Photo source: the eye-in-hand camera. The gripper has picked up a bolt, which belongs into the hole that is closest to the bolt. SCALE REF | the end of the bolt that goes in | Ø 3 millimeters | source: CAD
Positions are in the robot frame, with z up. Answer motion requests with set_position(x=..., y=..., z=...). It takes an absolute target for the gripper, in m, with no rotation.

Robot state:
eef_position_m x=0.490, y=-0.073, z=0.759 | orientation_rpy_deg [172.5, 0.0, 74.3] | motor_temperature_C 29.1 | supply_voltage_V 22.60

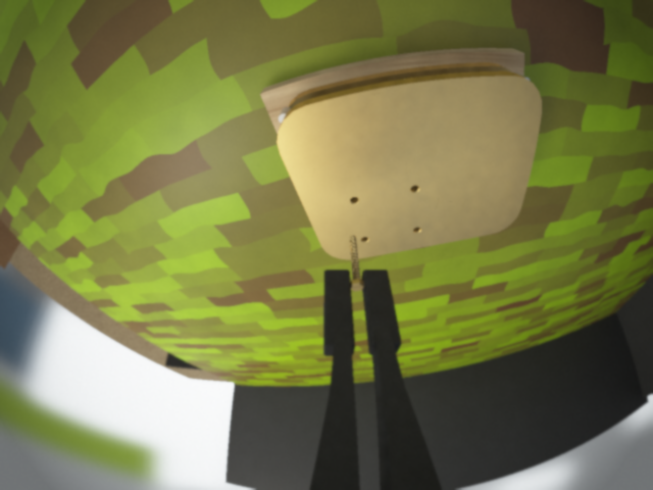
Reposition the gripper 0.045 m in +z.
set_position(x=0.490, y=-0.073, z=0.804)
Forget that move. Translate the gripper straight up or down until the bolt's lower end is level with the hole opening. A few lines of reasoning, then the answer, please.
Now at x=0.490, y=-0.073, z=0.759
Move by x=0.000, y=0.000, z=-0.025
x: 0.490 + 0.000 = 0.490
y: -0.073 + 0.000 = -0.073
z: 0.759 - 0.025 = 0.734
Answer: set_position(x=0.490, y=-0.073, z=0.734)
